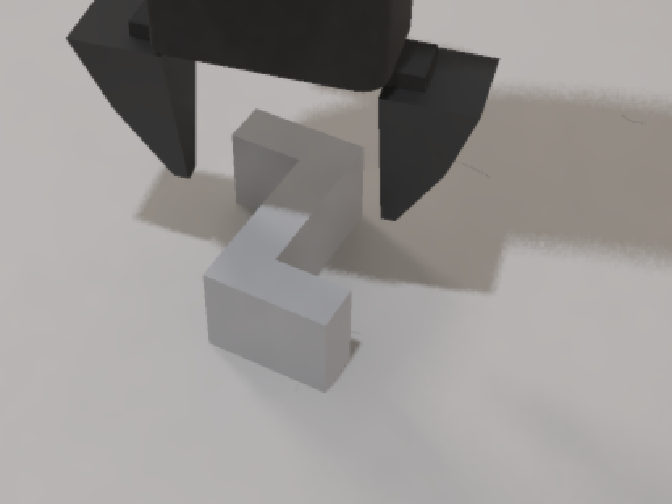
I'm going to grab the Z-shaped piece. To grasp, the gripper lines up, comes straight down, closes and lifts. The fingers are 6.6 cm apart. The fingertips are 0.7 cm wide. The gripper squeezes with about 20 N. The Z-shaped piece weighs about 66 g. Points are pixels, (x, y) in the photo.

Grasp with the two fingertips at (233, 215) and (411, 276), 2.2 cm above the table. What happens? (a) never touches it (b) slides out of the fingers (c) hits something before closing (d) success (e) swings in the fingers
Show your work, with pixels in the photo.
Way in: clear.
The fingers overlap it by 1.1 cm from their tips.
Width at the pads: 1.6 cm
Once gripped, the pads press on it head-on.
Weight: about 66 g
Center of mass: (288, 242), 0.1 cm horizontally from the middle of where it's gripped
The pads can hold that.
Answer: d
